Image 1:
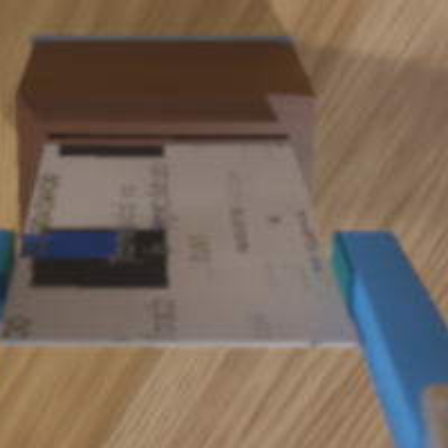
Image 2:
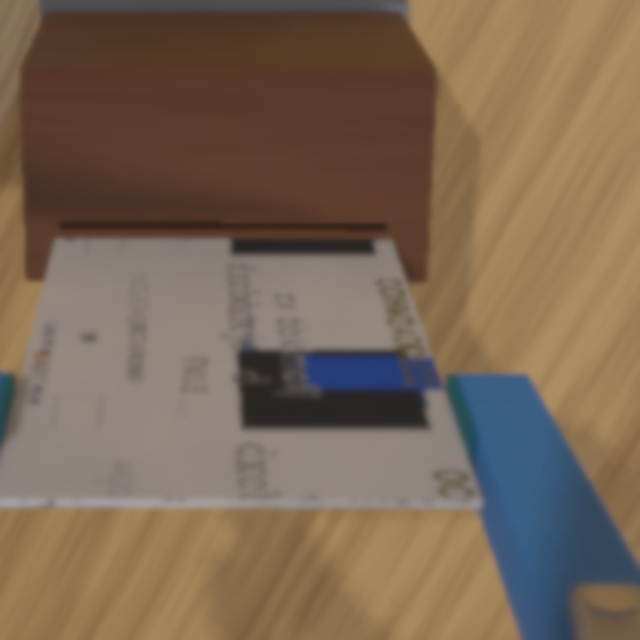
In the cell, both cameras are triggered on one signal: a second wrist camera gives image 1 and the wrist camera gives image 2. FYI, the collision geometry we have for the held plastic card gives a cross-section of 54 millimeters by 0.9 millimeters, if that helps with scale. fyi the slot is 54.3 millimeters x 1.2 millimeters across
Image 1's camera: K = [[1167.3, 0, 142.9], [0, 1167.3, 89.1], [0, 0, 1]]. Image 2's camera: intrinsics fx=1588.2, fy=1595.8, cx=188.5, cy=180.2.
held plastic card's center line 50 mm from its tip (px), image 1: [172, 243]
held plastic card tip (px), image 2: [223, 241]
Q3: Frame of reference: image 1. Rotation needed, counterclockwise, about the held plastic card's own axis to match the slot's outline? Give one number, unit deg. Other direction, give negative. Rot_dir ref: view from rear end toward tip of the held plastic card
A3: 0
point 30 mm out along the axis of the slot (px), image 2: [226, 292]
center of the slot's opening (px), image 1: [167, 136]
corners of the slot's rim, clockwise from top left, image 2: [65, 222], [381, 223], [380, 230], [65, 229]
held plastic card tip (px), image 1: [168, 146]
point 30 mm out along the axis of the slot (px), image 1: [169, 186]
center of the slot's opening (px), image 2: [223, 226]
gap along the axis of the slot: 7.0 mm
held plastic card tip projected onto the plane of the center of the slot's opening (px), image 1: [168, 136]
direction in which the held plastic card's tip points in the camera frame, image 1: [0.01, -0.30, 0.95]
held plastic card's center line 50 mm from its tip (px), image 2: [229, 368]
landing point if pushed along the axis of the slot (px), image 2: [222, 227]
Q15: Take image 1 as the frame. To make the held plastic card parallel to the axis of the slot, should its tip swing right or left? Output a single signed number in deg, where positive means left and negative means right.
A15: 0
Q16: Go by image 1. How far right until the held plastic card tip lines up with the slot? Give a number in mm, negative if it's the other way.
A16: -0.1
